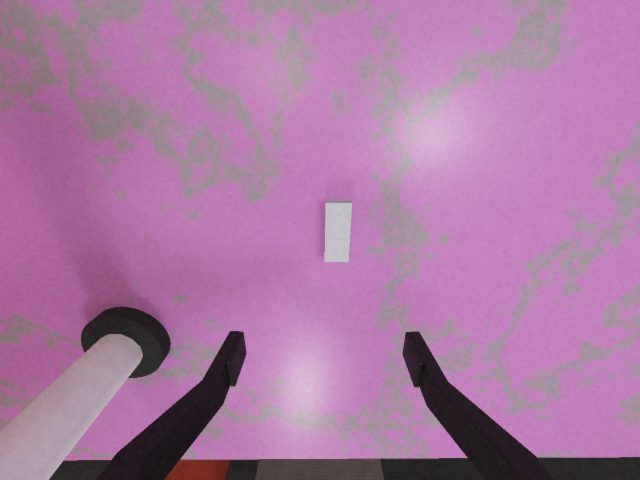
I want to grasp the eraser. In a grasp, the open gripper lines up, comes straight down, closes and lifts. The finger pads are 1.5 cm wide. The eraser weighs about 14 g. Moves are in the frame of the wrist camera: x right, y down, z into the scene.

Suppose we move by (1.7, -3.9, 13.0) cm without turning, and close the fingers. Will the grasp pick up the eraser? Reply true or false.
true

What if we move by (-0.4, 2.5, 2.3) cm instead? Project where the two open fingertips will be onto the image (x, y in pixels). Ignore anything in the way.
(249, 368) and (383, 369)

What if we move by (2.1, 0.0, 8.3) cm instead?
(298, 302) and (396, 303)
